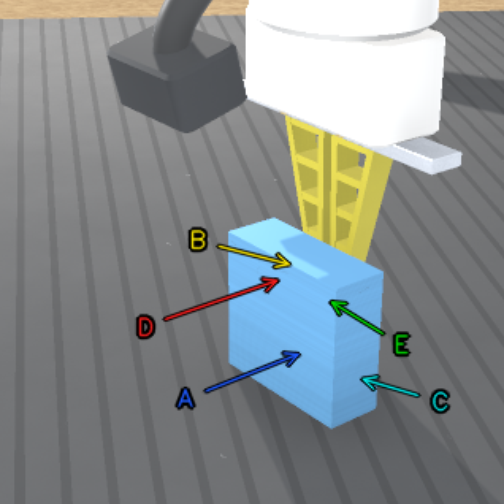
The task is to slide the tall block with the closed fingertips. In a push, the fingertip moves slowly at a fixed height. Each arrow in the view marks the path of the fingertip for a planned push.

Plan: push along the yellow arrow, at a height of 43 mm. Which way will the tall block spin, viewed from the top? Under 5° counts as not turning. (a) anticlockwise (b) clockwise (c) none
b
